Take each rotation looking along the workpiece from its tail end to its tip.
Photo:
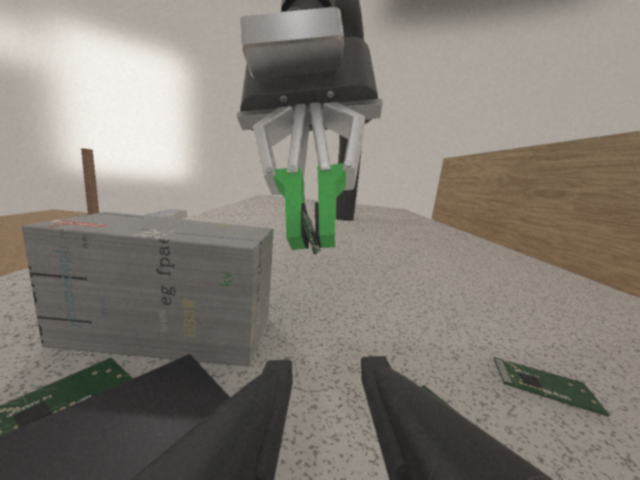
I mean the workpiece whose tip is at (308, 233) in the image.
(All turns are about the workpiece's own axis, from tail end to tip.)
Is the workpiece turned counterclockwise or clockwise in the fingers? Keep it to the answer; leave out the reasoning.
clockwise
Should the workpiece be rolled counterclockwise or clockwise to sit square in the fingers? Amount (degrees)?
counterclockwise, 15 deg
